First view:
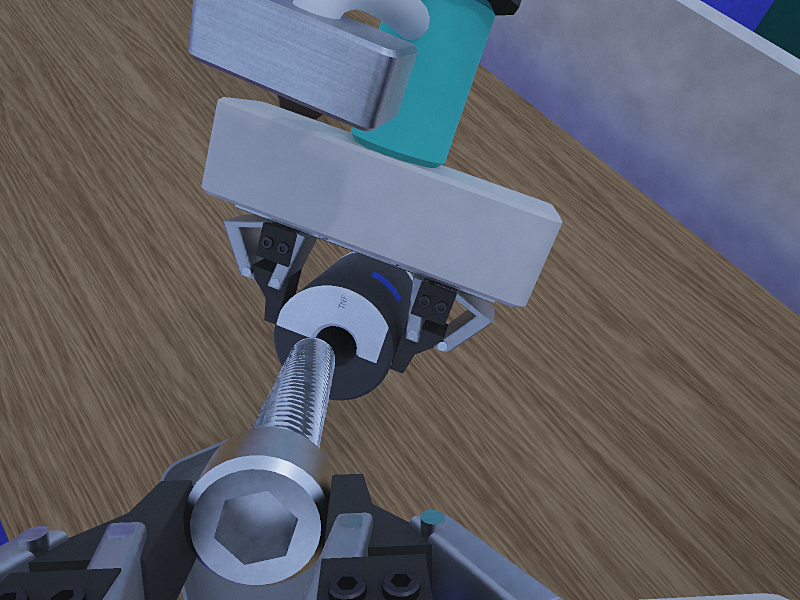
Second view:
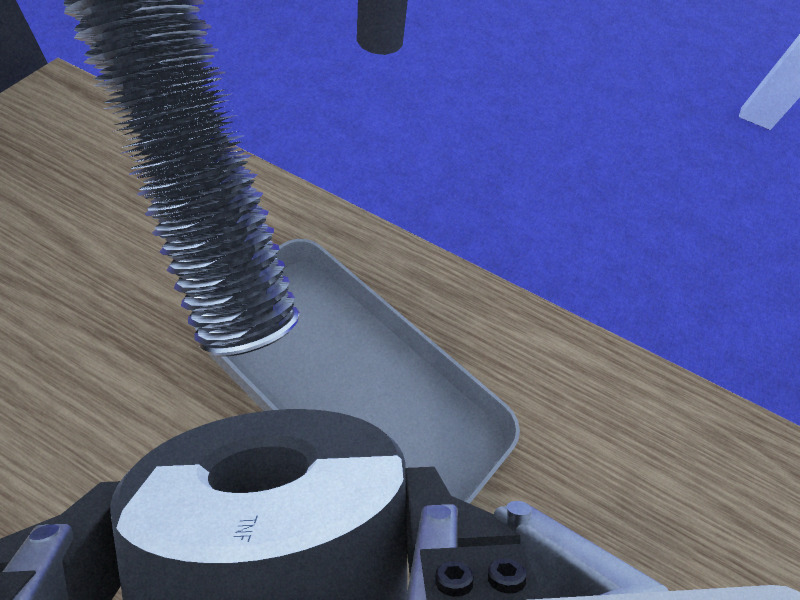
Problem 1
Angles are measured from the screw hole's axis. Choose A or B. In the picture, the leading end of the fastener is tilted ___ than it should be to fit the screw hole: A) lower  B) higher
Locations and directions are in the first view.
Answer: A
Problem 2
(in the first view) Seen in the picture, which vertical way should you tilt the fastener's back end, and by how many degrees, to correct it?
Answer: Down, 7.0°
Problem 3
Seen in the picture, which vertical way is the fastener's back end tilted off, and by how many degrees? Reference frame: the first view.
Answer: Up, 7.0°
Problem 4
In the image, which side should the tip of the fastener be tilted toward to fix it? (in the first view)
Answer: Right
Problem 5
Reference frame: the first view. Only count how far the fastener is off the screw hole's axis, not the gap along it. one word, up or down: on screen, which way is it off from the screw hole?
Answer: up
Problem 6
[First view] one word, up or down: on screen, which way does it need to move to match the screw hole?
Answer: down
